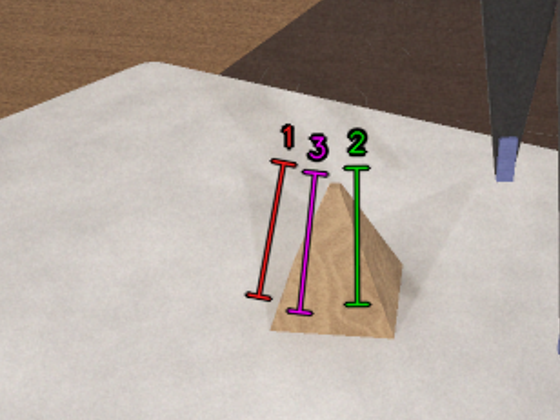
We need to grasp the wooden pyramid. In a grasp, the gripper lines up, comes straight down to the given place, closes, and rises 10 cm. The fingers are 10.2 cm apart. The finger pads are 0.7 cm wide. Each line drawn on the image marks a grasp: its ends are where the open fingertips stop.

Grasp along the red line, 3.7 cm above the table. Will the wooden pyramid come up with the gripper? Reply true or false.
false
